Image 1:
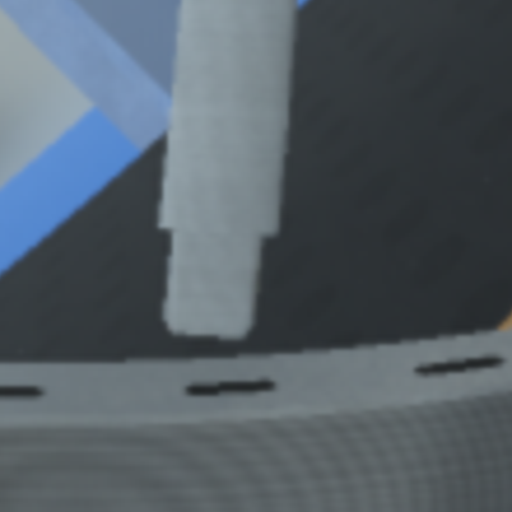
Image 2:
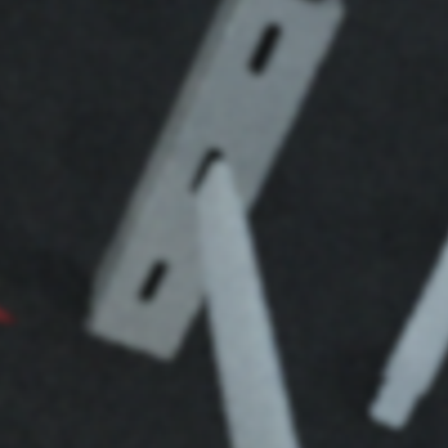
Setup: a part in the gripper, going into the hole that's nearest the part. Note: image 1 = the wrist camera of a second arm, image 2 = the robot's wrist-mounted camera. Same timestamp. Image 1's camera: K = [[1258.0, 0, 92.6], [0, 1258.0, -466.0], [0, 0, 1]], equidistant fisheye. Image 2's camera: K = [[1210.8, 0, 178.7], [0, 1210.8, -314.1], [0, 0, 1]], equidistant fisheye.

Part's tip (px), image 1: (207, 333)
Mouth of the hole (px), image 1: (230, 387)
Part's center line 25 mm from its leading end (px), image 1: (234, 56)
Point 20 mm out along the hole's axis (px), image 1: (223, 178)
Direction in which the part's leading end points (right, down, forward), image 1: [-0.10, 0.90, -0.42]
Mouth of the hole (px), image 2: (206, 171)
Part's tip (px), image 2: (211, 179)
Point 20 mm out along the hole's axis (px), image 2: (204, 244)
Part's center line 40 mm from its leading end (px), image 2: (255, 403)
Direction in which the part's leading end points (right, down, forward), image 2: [-0.09, -0.27, 0.96]
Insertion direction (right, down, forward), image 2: [0.03, -0.08, 1.00]
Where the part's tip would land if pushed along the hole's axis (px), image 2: (211, 161)
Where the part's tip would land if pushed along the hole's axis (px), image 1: (209, 389)
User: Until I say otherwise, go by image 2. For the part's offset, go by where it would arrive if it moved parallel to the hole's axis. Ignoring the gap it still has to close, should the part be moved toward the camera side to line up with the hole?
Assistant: No
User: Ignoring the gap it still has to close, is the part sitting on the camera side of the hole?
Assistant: Yes
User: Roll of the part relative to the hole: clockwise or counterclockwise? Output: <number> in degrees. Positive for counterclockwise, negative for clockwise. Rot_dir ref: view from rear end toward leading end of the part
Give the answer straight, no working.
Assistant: 0
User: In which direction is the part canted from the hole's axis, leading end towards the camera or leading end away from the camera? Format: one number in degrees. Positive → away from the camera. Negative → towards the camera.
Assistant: -11
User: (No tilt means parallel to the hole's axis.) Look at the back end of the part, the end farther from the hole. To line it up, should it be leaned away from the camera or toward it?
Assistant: Toward it
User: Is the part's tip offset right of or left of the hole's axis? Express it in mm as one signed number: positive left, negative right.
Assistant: -1
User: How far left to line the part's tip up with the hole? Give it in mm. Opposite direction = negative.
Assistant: 1
